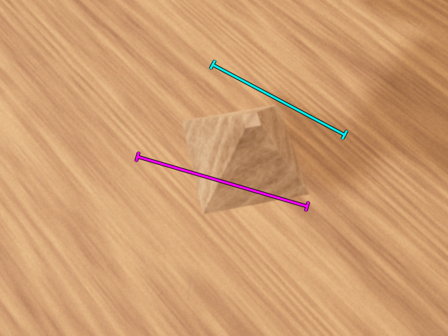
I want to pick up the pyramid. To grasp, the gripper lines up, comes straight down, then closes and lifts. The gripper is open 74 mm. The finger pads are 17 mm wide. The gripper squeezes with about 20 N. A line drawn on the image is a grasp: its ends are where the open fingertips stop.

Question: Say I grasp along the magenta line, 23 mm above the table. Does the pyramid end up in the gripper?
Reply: No
